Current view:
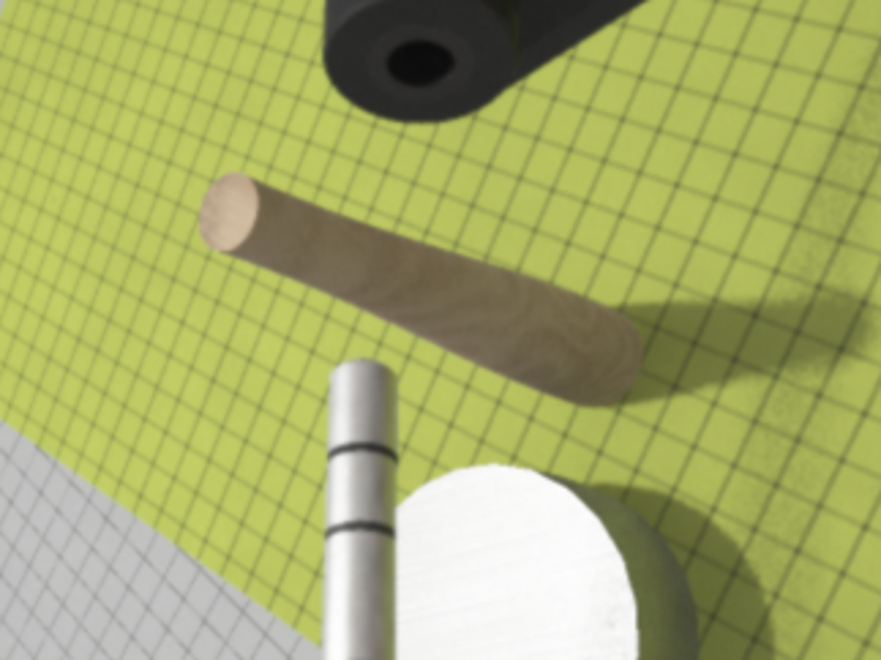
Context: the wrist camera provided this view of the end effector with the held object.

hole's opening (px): (420, 63)
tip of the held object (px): (364, 369)
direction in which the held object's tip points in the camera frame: [0.00, -0.91, 0.41]
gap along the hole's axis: 28 mm
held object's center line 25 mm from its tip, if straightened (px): (359, 627)
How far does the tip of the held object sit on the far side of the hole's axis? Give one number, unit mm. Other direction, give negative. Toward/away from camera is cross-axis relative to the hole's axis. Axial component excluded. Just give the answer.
9
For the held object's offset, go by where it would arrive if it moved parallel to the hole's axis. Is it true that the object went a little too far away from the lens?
Yes
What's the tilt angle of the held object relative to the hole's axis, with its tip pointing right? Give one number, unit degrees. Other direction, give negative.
0
